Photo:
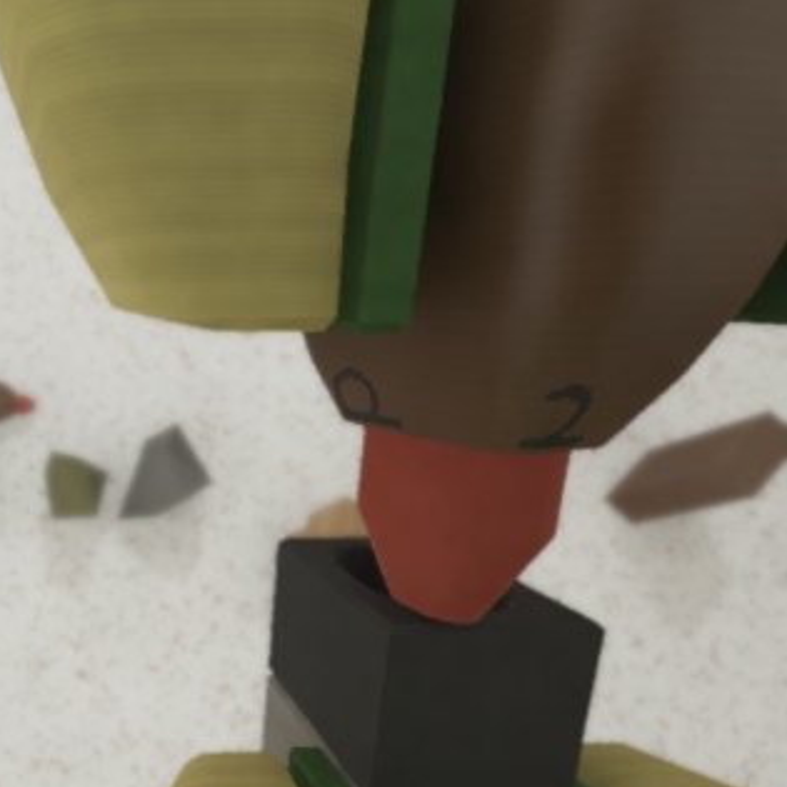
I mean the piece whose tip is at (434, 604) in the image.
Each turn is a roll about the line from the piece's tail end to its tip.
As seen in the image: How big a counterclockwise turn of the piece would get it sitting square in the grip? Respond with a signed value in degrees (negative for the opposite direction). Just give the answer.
-14
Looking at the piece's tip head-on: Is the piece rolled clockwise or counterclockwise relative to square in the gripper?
clockwise
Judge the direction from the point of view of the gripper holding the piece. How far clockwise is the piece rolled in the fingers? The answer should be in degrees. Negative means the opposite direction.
-14
